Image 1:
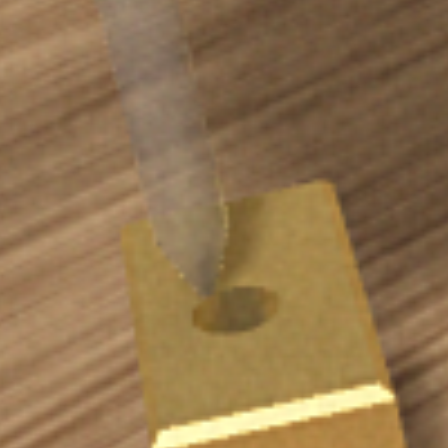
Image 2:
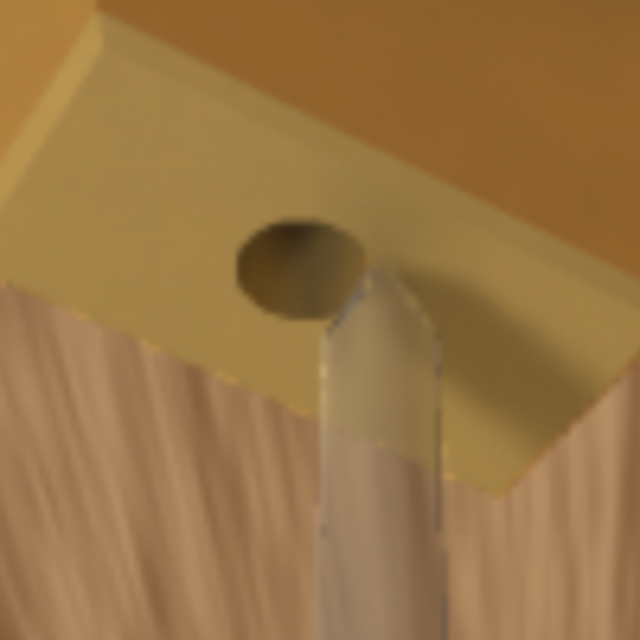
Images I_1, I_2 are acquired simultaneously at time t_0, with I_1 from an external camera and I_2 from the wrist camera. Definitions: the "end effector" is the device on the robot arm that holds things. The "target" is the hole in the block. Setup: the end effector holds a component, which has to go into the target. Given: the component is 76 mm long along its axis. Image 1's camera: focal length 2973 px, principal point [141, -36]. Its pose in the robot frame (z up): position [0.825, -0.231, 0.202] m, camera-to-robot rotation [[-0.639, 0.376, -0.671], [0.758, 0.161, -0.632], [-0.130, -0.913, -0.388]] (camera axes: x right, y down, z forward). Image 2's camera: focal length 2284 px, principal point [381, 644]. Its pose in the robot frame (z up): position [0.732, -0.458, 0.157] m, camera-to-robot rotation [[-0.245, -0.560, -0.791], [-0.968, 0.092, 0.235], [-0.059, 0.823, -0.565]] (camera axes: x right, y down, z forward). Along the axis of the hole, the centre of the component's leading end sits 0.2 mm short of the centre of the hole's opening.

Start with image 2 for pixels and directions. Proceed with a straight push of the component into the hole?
Not yet. Move the component 5.5 mm left. Then slide it straight in.
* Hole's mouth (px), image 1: [236, 310]
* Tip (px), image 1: [206, 292]
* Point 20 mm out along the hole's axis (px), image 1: [199, 145]
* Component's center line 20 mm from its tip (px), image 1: [167, 128]
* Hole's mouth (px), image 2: [303, 271]
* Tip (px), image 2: [381, 276]
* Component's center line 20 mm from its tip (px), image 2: [381, 486]
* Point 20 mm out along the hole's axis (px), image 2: [290, 481]
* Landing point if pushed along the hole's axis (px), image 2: [381, 274]
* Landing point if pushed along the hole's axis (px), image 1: [206, 293]
